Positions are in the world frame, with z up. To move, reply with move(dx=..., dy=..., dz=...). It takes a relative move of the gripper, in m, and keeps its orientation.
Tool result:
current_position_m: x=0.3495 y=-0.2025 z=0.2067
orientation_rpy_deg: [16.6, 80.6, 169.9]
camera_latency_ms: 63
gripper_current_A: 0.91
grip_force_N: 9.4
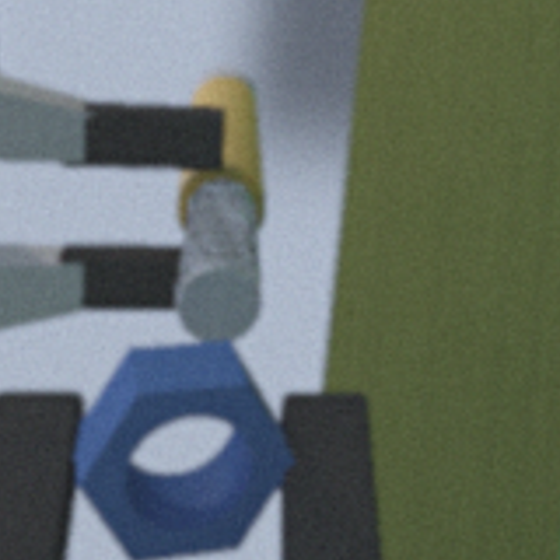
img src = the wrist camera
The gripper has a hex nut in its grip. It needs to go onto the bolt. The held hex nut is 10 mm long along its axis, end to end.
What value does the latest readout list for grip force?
9.4 N
